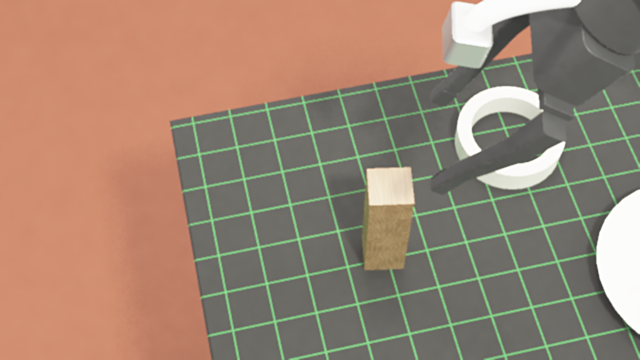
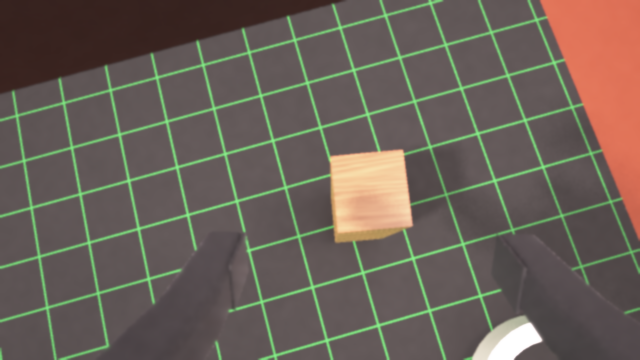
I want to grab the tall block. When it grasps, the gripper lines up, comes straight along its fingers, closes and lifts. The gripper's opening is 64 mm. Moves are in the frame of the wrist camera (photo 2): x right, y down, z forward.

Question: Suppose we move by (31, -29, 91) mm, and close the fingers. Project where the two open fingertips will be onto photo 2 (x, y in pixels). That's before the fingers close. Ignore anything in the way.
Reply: (345, 159) and (482, 160)

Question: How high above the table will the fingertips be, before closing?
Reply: 110 mm

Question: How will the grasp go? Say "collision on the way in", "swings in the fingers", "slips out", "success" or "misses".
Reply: collision on the way in

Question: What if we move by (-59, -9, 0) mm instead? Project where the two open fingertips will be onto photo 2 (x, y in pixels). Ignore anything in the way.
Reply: (21, 216) and (264, 218)

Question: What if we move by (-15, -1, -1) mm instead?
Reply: (190, 250) and (438, 252)

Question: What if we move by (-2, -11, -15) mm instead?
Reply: (226, 212) and (509, 214)
